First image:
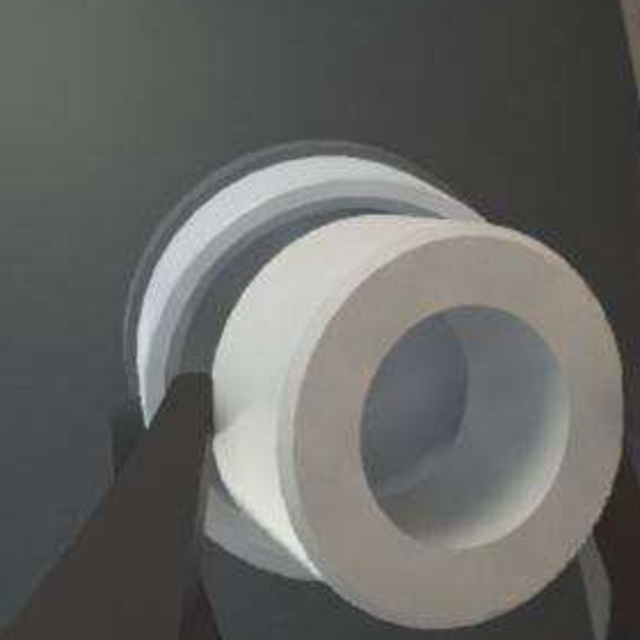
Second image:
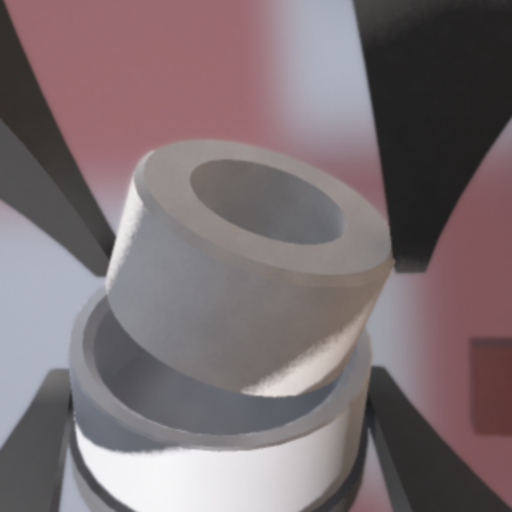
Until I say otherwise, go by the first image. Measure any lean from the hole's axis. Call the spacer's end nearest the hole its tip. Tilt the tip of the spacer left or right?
Right
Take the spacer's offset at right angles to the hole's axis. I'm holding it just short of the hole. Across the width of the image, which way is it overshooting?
To the right.
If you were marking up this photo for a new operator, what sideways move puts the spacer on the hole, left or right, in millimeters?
Left, 1.5 mm
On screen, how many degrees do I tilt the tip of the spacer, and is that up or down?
6.1°, up
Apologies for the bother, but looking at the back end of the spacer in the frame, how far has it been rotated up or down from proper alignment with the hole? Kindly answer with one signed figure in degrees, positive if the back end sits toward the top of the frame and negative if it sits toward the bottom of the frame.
+6.1°
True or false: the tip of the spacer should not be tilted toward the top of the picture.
False
